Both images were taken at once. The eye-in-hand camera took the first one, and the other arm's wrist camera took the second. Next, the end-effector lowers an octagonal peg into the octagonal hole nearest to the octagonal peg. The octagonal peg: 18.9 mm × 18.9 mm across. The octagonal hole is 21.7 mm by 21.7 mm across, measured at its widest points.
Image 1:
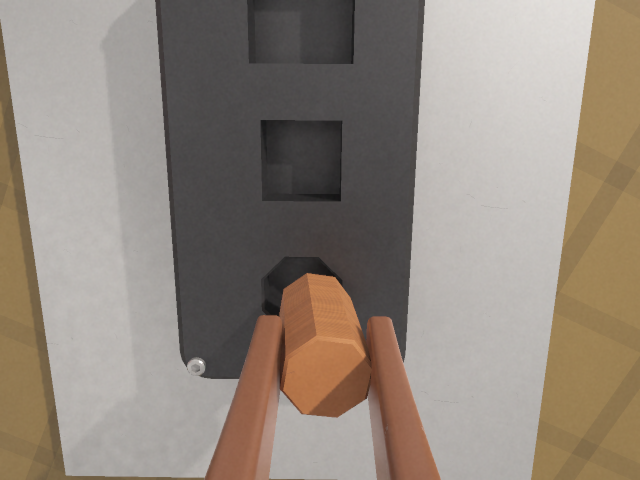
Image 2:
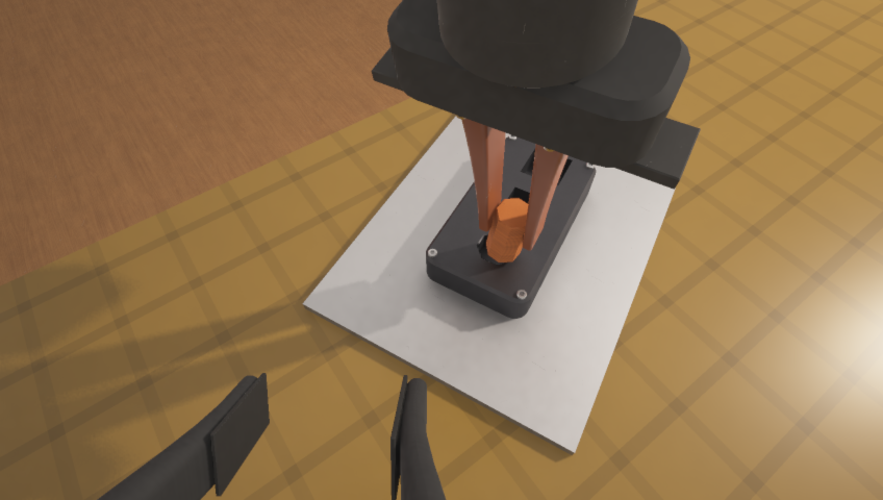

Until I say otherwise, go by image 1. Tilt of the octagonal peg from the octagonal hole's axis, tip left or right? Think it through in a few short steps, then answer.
Tip at (314, 305)
30 mm back along its center line: (324, 361)
If it were straight, that would be at (311, 356)
The difference has a component of 13.3 px right
At about 4.49 px/mm, that's 13.3 / 4.49 = 3.0 mm
Its back end leans asin(3.0 / 30) = 6° that way, so its tip points left
Final answer: left
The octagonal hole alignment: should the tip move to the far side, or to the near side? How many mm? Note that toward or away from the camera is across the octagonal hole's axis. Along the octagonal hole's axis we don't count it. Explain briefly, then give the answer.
Image 1: tip at (314, 305), octagonal hole at (301, 295)
Image 2: tip at (502, 248), octagonal hole at (497, 247)
Let g be the gap along the axis, d the offset away from image 1's camera, and s the offset to the right in image 1
s ≈ 4.0 mm
In image 1 it looks 2.2 mm out along the axis: 0.36 g + 0.93 d - 0.04 s = 2.2
In image 2 it looks -0.1 mm out along the axis: 0.58 g - 0.75 d - 0.32 s = -0.1
Solving: g = 3.5 mm, d = 1.2 mm
Final answer: near side, 1.2 mm
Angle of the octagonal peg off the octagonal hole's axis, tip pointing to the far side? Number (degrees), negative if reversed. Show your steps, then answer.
If it were straight, the octagonal peg would be seen about 22° from end-on
It's seen about 25° from end-on
Its back end leans 25 - 22 = 3° to the far side, so its tip points to the near side
Final answer: -3
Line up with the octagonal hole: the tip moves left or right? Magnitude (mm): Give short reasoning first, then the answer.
Tip at (314, 305), octagonal hole at (301, 295)
Gap along the axis ≈ 3.5 mm
Pushed straight in, it lands at (315, 300)
Its miss has a component of 13.8 px right
Scale that way ≈ 3.47 px/mm
Offset = 13.8 / 3.47 = 4.0 mm
Final answer: left, 4.0 mm
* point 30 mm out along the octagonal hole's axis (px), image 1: (295, 342)
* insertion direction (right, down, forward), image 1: [0.01, -0.25, 0.97]
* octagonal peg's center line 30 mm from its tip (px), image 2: (512, 220)
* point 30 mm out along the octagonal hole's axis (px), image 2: (502, 215)
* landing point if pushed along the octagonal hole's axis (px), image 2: (502, 251)
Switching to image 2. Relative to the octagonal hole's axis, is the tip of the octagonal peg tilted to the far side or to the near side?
far side
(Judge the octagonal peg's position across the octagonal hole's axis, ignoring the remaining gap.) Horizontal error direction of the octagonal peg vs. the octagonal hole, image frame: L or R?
R
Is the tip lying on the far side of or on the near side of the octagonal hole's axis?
near side
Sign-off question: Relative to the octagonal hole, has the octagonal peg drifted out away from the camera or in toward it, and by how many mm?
In toward the camera, 2.6 mm
